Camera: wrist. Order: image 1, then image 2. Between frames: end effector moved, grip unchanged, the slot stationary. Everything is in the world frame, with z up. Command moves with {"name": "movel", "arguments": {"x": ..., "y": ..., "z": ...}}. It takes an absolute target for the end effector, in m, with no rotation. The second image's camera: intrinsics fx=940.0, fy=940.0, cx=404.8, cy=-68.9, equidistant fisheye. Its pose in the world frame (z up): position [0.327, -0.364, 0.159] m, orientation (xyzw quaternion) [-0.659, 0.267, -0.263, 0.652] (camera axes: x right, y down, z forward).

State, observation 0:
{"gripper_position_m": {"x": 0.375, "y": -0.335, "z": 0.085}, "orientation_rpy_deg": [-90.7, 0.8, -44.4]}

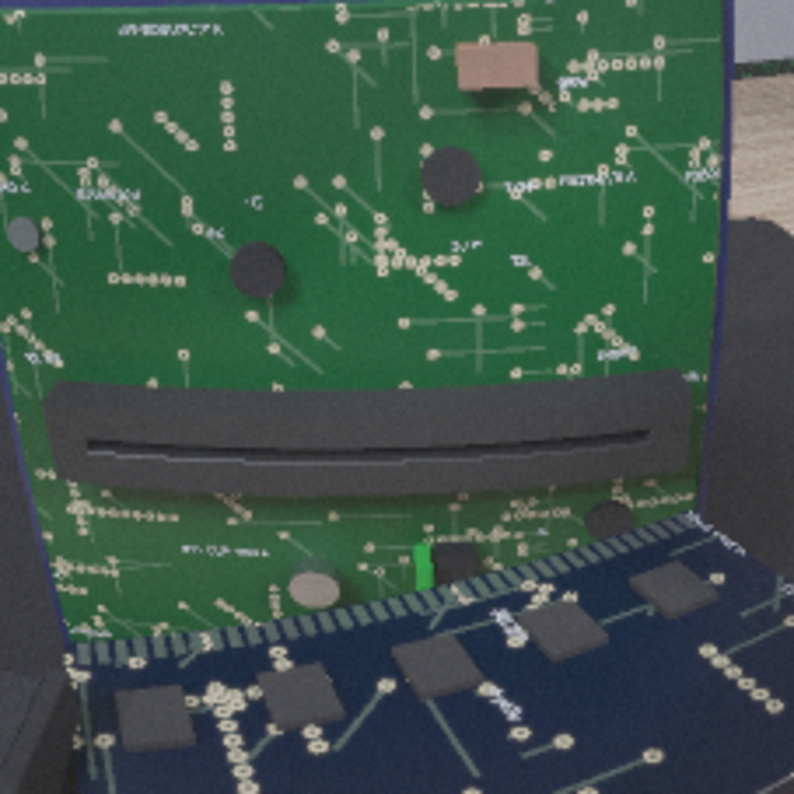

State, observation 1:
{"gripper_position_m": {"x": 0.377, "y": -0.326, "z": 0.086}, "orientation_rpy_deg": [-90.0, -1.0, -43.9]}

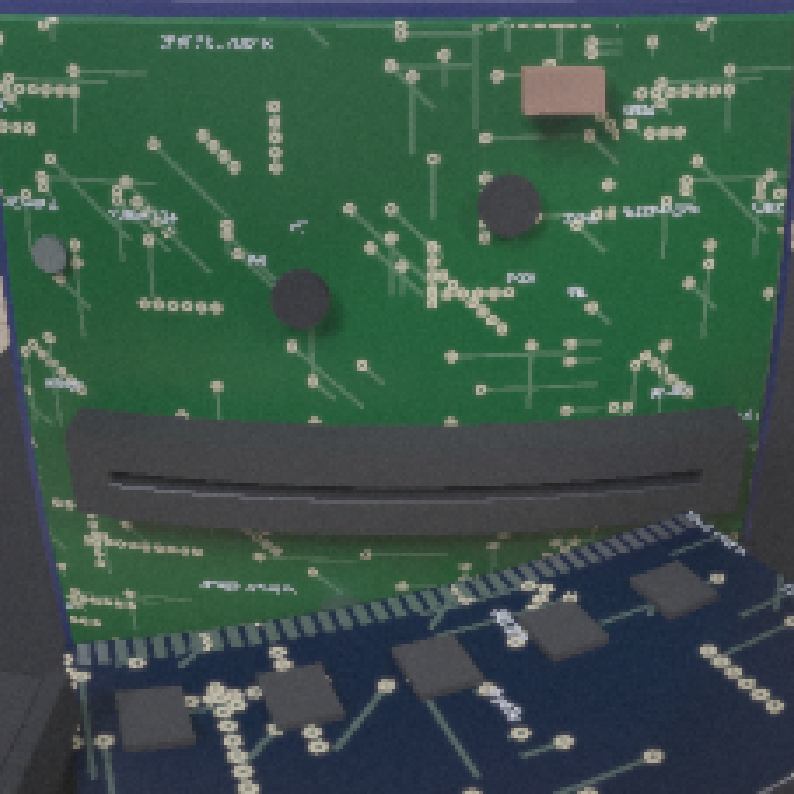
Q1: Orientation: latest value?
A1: [-90.0, -1.0, -43.9]

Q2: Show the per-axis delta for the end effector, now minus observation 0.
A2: {"x": 0.002, "y": 0.009, "z": 0.001}
